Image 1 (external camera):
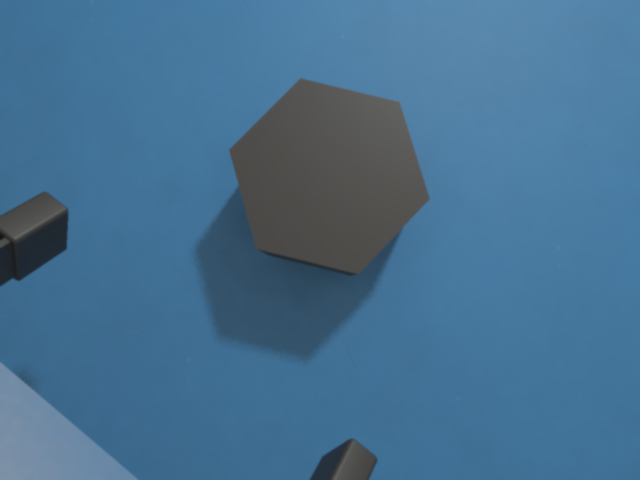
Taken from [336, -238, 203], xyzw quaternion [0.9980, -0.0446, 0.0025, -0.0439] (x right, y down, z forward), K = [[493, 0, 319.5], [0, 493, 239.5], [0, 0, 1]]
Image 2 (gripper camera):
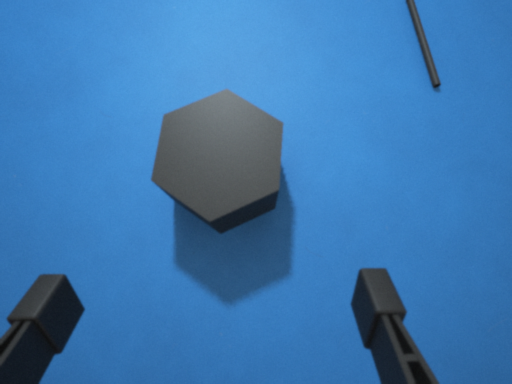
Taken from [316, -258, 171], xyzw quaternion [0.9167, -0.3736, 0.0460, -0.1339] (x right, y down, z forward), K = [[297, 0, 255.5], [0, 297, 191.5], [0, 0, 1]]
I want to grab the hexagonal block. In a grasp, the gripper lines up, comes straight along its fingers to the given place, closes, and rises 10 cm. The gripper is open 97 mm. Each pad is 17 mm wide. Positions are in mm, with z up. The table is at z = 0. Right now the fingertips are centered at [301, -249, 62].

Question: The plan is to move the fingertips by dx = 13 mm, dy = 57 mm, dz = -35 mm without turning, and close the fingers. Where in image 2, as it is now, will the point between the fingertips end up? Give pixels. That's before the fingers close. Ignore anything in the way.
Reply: [169, 185]

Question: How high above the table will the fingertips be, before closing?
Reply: 27 mm

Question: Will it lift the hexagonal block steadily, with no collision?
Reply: No

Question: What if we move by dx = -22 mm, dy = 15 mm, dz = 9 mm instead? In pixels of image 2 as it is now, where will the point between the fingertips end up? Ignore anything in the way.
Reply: [127, 306]
